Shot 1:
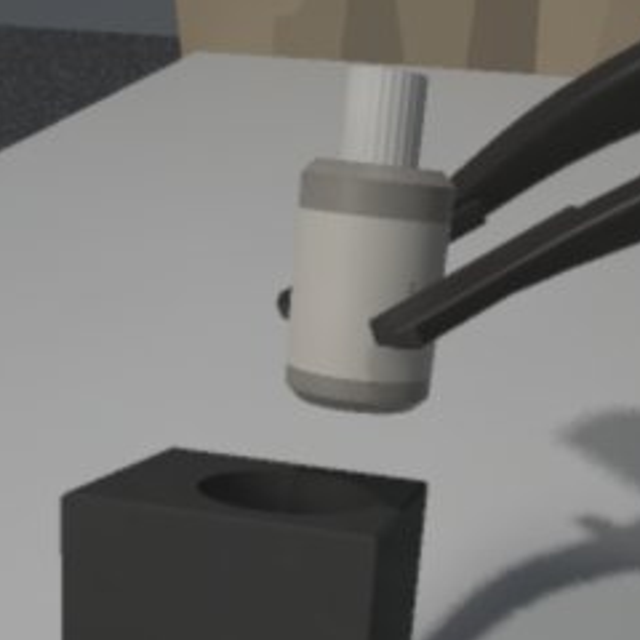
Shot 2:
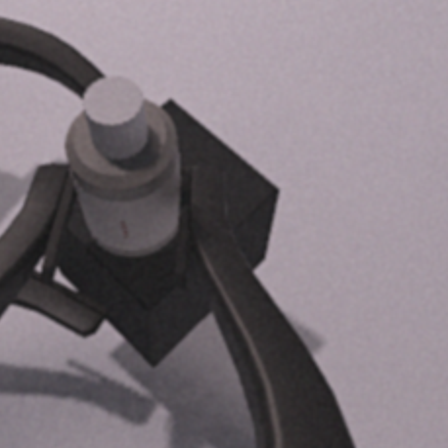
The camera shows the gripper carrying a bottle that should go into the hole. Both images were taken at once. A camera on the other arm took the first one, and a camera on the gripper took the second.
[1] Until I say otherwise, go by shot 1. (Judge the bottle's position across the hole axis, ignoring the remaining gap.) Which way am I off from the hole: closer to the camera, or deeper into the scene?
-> Deeper into the scene.

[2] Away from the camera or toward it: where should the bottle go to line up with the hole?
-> Toward it
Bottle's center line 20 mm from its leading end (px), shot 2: (126, 171)
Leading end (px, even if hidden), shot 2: (135, 215)
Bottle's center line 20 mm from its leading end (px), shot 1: (369, 266)

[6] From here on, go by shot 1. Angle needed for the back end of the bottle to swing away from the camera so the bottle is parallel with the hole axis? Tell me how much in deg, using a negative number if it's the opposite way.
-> 2

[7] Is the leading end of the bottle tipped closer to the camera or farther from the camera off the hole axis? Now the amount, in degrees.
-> 2° farther
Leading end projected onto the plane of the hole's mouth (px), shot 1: (348, 489)
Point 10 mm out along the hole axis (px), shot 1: (292, 426)

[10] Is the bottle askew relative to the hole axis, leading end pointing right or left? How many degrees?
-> 1° left

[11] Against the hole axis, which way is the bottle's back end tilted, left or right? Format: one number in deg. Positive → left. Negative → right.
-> -1
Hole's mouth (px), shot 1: (288, 491)
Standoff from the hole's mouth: 14.1 mm
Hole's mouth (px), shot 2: (143, 204)
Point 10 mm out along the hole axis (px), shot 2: (141, 185)
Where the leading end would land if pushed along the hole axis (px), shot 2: (138, 241)
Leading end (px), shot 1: (355, 400)

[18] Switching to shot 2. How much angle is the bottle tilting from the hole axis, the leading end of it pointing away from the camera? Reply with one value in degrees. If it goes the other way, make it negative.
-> -1
